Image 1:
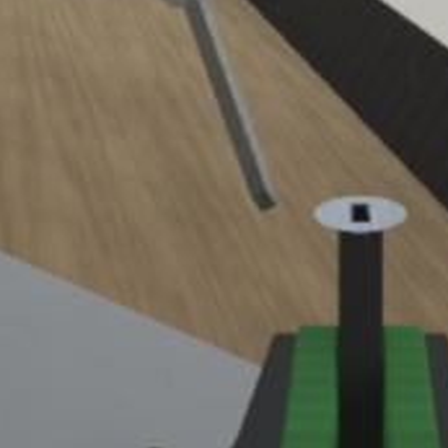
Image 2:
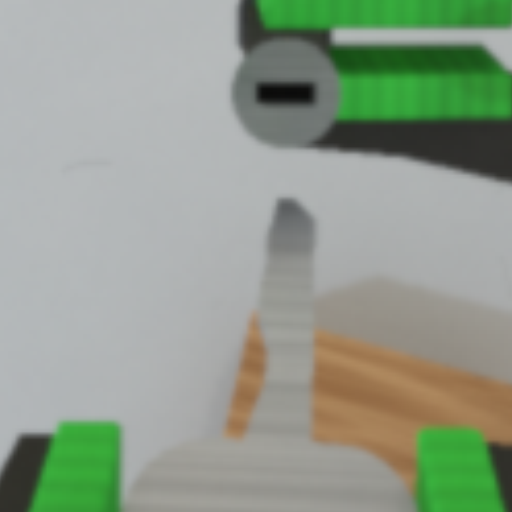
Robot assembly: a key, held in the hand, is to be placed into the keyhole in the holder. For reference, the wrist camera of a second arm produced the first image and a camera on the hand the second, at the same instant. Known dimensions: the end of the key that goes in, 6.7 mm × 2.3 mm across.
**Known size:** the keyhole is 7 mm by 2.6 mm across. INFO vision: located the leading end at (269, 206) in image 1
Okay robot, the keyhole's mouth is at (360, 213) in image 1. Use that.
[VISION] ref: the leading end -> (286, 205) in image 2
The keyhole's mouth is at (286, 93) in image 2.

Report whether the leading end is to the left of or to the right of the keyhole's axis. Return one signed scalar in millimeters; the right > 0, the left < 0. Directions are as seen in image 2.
-0.2
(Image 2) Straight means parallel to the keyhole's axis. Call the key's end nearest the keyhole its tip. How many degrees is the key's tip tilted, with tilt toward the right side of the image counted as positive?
3°
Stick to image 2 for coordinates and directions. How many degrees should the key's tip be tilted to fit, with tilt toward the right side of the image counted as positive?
-3°
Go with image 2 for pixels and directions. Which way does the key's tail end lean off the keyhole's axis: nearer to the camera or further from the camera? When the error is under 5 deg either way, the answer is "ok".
further
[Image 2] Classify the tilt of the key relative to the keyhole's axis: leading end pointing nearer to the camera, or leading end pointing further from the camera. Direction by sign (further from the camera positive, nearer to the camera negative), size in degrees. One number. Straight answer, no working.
-21
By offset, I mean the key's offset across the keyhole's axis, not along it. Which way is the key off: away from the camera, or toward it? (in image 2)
away
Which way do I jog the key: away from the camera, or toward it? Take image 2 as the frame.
toward
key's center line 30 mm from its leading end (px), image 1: (196, 2)
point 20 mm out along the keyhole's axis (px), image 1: (360, 66)
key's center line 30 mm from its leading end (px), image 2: (274, 453)
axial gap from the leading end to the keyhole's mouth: 1.0 mm
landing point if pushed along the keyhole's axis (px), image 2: (286, 202)
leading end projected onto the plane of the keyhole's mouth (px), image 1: (269, 213)
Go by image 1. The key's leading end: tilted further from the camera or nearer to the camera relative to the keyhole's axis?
nearer
